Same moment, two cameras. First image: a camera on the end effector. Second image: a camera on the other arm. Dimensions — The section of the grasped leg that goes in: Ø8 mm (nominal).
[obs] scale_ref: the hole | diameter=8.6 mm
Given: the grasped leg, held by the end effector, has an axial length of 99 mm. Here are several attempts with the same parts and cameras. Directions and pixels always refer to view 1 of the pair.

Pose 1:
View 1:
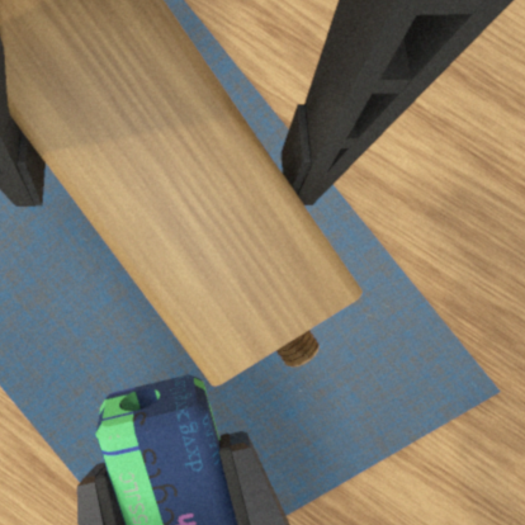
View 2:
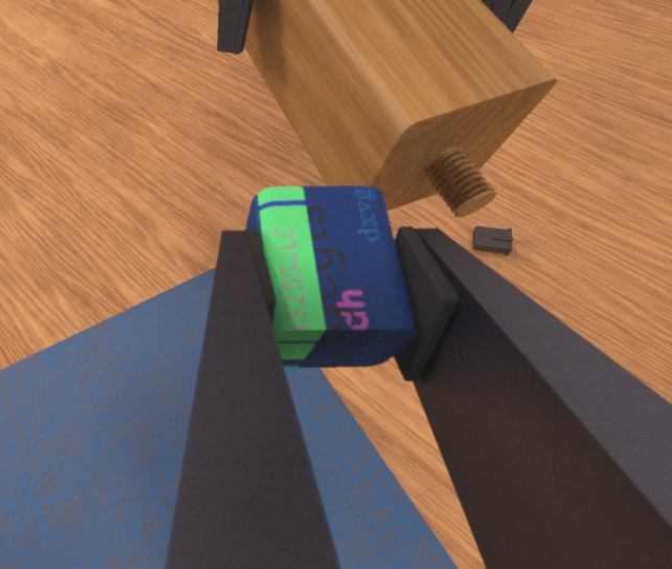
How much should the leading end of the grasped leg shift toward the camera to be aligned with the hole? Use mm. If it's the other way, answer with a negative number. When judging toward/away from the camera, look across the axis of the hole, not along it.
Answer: -1

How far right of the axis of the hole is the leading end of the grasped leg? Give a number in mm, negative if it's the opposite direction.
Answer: 34

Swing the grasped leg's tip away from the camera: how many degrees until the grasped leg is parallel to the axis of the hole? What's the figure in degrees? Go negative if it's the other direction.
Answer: -1

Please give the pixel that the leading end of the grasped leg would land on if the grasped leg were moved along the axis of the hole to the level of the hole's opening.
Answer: x=303, y=360

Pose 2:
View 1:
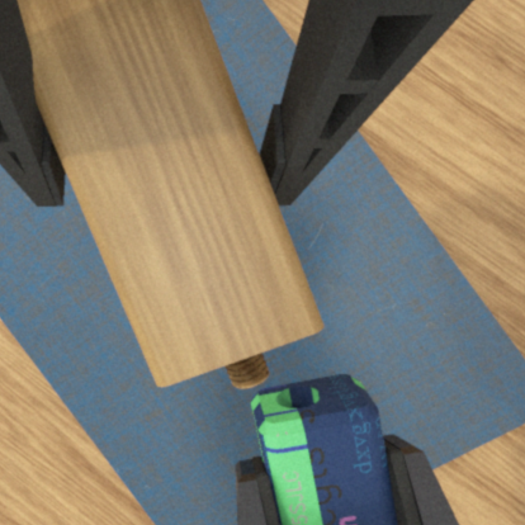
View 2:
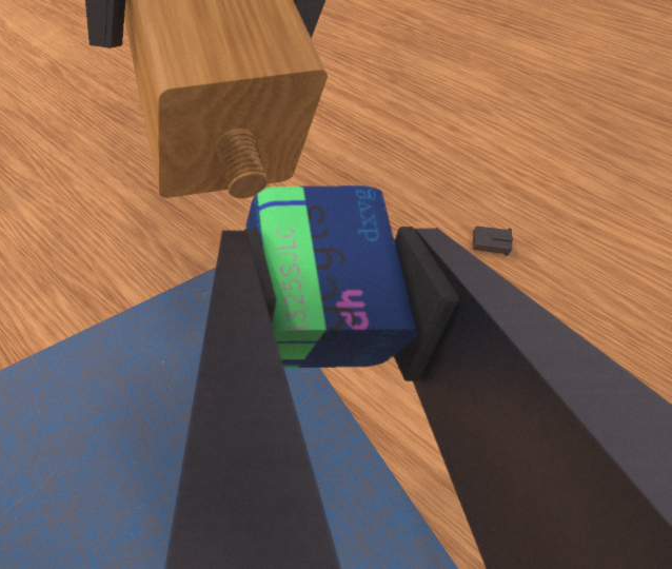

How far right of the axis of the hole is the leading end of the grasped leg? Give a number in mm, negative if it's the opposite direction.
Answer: -8

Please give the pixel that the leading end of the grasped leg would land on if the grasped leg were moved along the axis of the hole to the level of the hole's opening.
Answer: x=256, y=405
